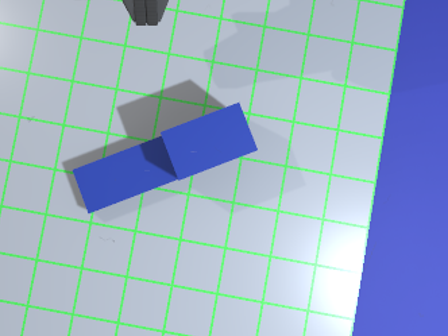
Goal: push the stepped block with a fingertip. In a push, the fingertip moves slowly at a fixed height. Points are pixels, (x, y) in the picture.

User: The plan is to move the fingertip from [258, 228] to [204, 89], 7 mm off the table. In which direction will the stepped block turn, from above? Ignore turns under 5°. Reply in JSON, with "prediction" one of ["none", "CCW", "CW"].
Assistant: {"prediction": "CCW"}

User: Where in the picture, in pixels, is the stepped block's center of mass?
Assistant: [184, 151]

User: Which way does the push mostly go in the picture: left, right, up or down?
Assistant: up
